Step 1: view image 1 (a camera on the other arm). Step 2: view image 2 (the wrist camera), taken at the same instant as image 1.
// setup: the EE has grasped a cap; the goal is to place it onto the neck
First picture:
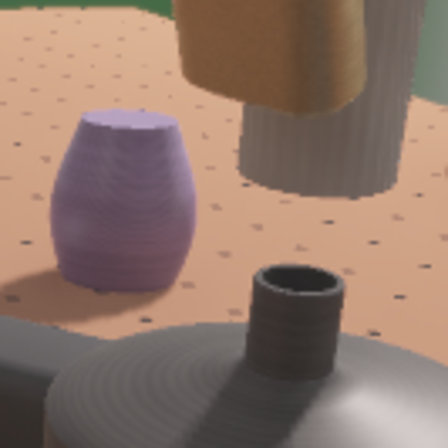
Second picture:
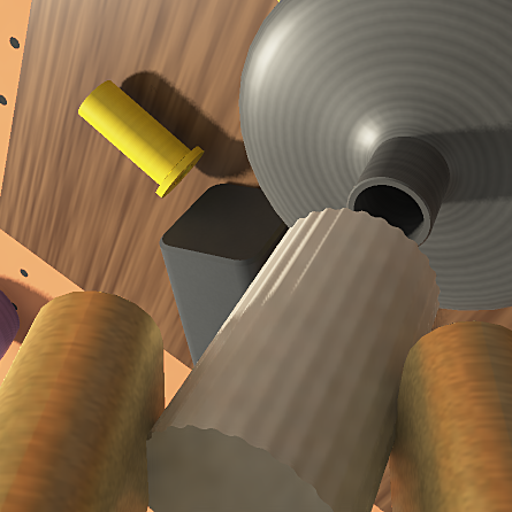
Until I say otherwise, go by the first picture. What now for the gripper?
It's lined up and straight, so guide it straight on.
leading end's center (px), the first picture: (316, 174)
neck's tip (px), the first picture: (299, 278)
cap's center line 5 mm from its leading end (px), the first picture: (322, 126)
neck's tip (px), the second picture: (388, 215)
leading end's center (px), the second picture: (356, 278)
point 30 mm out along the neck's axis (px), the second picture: (284, 428)
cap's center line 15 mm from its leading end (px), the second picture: (299, 393)
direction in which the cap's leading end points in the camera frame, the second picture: [0.37, -0.40, 0.84]
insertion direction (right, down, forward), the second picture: [0.37, -0.40, 0.84]
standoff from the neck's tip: 11.7 mm
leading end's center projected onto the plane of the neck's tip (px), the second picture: (388, 213)
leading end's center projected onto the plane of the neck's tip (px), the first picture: (302, 279)
